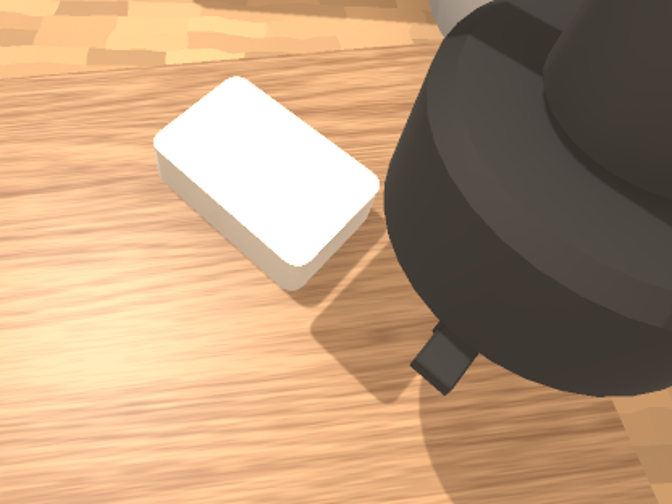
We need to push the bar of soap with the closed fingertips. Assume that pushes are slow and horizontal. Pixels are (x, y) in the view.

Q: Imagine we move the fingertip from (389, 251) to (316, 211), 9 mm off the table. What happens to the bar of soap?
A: It slides along with almost no turn.
